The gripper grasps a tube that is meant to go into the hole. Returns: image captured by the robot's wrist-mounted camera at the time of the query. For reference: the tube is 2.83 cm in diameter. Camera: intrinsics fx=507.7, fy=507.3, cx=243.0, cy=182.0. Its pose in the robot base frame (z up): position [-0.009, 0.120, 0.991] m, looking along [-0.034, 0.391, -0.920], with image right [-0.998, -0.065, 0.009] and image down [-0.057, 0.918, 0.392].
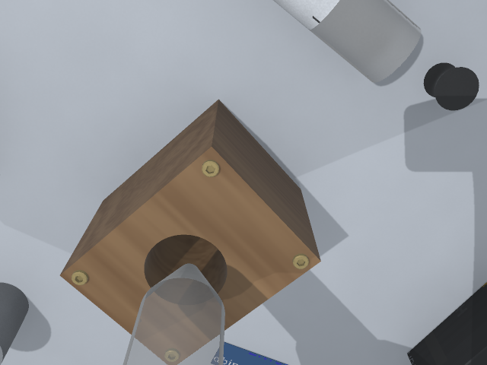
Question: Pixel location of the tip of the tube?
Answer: [189, 271]

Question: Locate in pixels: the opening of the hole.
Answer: [185, 271]

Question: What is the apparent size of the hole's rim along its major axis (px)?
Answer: 83 px

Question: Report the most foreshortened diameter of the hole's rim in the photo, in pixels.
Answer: 70 px

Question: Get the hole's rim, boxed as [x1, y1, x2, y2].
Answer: [144, 234, 227, 305]

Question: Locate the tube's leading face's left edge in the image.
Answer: [180, 270]

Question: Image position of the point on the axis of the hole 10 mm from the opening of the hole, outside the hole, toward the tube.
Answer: [183, 286]

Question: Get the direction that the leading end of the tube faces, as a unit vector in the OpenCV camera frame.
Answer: [-0.01, -0.39, 0.92]

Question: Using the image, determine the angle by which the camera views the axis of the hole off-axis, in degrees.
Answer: 33°

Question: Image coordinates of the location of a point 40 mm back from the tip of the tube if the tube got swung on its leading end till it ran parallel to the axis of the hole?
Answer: [177, 344]

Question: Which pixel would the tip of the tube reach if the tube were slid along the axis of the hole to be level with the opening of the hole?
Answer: [189, 271]

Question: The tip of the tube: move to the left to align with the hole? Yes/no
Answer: Yes

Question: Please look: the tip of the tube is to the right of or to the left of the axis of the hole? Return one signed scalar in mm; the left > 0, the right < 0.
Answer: -1.4

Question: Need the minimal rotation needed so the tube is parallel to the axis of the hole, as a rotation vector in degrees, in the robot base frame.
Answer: [0, 0, 0]

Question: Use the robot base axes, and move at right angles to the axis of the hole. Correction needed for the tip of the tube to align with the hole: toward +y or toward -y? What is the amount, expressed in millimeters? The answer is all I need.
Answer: 0.0 mm

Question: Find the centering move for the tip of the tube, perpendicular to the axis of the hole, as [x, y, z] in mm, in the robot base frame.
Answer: [1.4, 0.0, 0.0]
